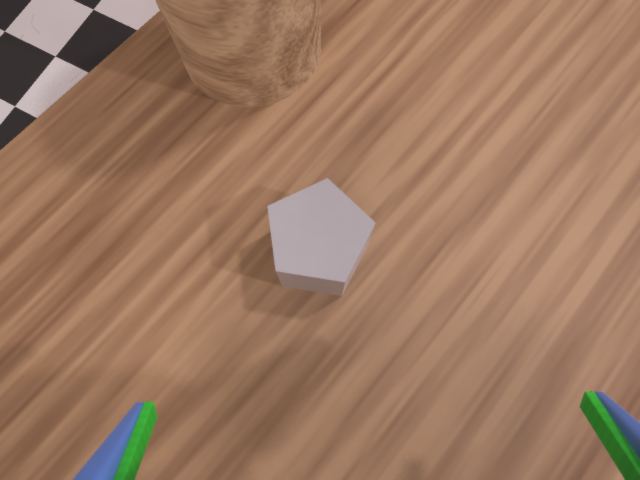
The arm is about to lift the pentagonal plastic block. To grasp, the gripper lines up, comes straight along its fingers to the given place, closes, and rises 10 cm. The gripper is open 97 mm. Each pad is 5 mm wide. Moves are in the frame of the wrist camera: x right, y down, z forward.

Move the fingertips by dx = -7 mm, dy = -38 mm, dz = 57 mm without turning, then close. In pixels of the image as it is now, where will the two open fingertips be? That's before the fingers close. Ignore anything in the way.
(191, 241) and (470, 234)

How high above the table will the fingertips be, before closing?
15 mm

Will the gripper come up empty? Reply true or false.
false
